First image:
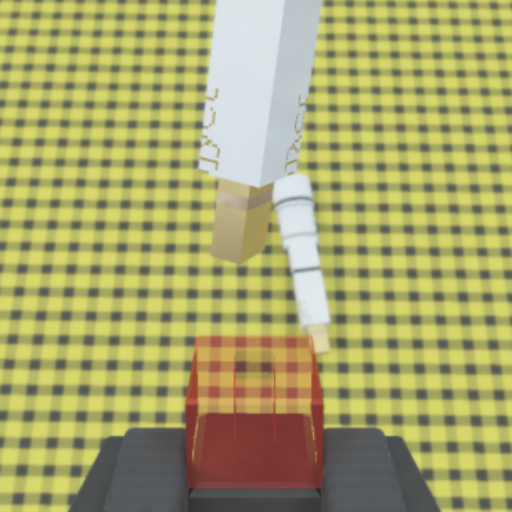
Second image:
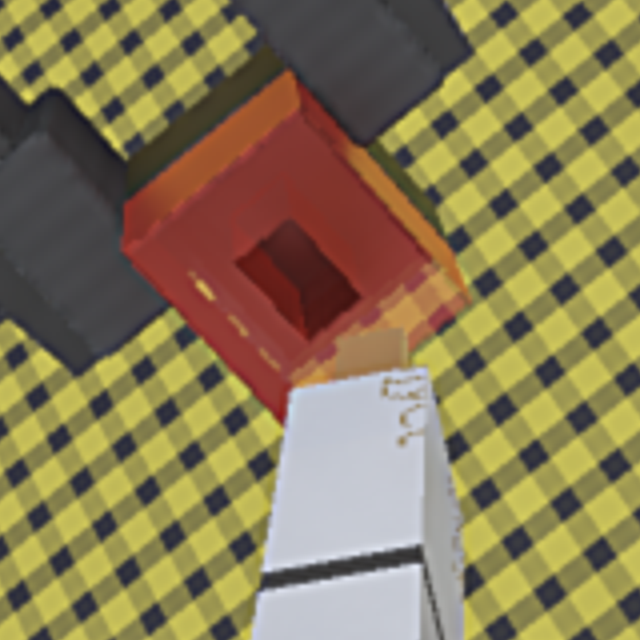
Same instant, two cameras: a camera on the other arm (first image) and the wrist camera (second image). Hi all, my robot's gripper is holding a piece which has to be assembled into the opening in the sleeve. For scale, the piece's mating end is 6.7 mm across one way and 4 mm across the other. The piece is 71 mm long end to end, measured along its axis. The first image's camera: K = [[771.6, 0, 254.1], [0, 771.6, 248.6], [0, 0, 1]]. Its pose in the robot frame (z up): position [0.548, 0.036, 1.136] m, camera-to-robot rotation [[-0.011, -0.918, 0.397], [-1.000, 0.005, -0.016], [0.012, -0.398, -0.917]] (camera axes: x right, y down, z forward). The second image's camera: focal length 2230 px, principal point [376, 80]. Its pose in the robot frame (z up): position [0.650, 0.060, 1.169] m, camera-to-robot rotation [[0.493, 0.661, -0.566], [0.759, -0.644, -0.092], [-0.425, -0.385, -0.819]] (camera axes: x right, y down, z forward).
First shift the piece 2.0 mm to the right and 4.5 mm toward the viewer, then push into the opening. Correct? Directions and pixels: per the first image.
No. Swing the piece's back end 7 deg to the left and 2 deg away from the viewer, pivoting on its tip. Twist it 27 deg anticlockwise, as seen from its back end. Then make that move, and push it straight in.
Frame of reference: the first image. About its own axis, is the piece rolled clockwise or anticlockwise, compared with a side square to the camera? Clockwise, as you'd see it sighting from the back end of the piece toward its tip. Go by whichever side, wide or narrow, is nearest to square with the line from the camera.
Clockwise
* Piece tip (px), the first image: [237, 253]
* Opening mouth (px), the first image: [254, 364]
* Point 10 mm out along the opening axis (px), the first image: [254, 287]
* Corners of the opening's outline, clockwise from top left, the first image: [235, 350], [274, 350], [275, 379], [233, 379]
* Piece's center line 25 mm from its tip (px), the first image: [265, 44]
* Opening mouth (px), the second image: [299, 280]
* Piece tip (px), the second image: [383, 379]
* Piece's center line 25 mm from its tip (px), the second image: [368, 588]
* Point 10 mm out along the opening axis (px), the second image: [308, 333]
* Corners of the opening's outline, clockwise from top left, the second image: [234, 262], [291, 215], [363, 297], [307, 343]
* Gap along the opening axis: 12.7 mm
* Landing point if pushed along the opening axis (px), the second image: [365, 308]
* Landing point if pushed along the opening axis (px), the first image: [238, 348]
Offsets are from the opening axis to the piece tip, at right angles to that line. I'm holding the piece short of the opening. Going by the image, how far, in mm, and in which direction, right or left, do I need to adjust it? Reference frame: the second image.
3.9 mm, left
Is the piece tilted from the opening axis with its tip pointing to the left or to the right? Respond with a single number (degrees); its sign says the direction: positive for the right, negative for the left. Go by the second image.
8
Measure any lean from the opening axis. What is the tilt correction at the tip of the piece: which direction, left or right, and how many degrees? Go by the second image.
Left, 8°
